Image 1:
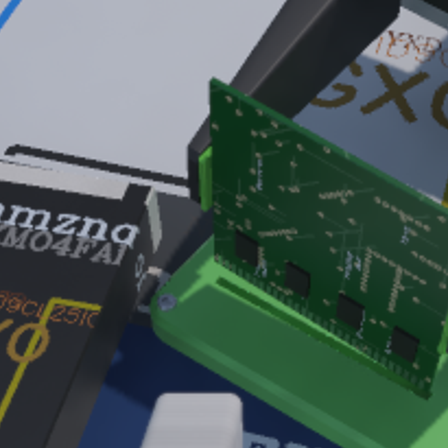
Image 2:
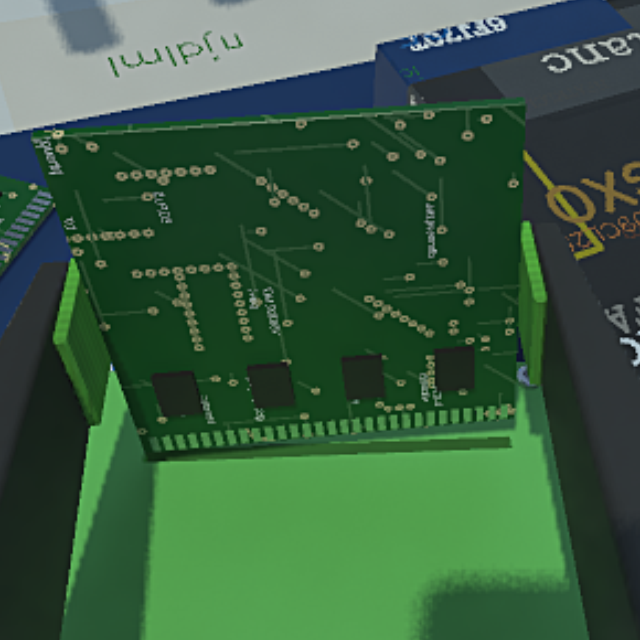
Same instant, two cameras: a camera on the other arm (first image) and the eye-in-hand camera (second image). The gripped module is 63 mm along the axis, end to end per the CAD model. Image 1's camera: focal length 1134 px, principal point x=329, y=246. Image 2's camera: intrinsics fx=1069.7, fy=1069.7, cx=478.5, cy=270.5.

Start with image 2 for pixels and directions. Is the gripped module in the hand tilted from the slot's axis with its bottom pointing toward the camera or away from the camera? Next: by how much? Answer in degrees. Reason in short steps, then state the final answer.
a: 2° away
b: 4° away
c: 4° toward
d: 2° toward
If it were straight, the gripped module would be seen about 34° from end-on
It's seen about 38° from end-on
Its top leans 38 - 34 = 4° away from the camera, so its bottom points toward the camera
Answer: c
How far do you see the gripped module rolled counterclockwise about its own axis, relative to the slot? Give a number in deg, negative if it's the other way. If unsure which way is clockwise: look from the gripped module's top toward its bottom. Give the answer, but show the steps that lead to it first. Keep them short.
Across its bottom, its midline runs from x=151, y=449 to x=508, y=415
Matched to the slot, that would run from x=151, y=449 to x=508, y=415
So it's rolled about 0°
Answer: 0
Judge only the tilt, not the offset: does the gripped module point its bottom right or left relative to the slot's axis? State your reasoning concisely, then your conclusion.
Bottom at x=332, y=432
50 mm back along its center line: x=295, y=197
If it were straight, that would be at x=334, y=214
The difference has a component of 39.3 px left
At about 7.8 px/mm, that's 39.3 / 7.8 = 5.0 mm
Its top leans asin(5.0 / 50) = 6° that way, so its bottom points right
Answer: Right
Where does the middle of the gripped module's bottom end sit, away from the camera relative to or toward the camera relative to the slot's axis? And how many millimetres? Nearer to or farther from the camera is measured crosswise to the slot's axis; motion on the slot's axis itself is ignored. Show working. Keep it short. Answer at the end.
Image 2: bottom at x=332, y=432, slot at x=332, y=448
Image 1: bottom at x=319, y=323, slot at x=319, y=335
Let g be the gap along the axis, d the offset away from image 2's camera, and s the offset to the right in image 2
s ≈ 0.0 mm
In image 2 it looks 2.6 mm out along the axis: 0.54 g + 0.84 d = 2.6
In image 1 it looks 2.8 mm out along the axis: 0.6 g - 0.66 d + 0.46 s = 2.8
Solving: g = 4.7 mm, d = 0.1 mm
Answer: Away, 0.1 mm
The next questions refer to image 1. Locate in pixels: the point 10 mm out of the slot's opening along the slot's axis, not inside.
x=320, y=309
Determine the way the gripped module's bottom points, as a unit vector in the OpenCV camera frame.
[-0.06, 0.57, 0.82]
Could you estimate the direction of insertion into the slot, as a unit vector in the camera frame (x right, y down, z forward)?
[-0.02, 0.66, 0.75]
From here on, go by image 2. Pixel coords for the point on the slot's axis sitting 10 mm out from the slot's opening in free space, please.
x=332, y=413
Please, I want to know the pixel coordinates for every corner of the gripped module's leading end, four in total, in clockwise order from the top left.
x=152, y=445, x=507, y=411, x=508, y=419, x=151, y=453
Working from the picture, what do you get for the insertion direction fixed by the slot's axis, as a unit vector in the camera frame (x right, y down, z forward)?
[-0.11, 0.67, 0.73]
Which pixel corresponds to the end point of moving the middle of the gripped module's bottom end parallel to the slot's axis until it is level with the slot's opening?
x=332, y=448
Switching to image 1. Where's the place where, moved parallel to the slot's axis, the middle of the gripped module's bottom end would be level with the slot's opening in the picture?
x=319, y=335
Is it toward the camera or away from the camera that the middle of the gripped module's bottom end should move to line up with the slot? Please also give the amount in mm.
0.0 mm
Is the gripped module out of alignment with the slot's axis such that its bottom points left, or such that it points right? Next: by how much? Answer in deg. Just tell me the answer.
Left, 3°
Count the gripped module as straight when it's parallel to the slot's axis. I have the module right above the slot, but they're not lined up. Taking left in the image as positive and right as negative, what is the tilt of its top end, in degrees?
-3°
